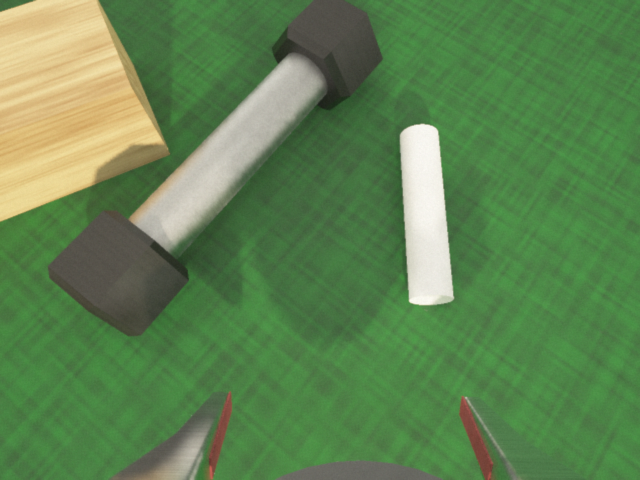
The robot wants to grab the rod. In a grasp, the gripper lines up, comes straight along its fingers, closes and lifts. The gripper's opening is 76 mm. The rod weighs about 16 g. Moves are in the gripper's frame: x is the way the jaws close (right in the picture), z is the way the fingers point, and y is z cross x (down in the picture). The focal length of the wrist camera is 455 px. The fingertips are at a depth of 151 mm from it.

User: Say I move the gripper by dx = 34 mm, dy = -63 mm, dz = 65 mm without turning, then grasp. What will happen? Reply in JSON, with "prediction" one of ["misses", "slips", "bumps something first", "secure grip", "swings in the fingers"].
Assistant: {"prediction": "slips"}

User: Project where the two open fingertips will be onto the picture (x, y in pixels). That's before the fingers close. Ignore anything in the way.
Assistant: [334, 175] and [514, 178]

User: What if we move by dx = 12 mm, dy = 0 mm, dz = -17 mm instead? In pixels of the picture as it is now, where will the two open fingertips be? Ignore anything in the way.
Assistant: [260, 438] and [515, 443]

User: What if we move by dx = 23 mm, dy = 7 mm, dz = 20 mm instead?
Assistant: [302, 381] and [503, 385]

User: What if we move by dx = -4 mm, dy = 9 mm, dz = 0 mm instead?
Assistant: [221, 422] and [445, 426]
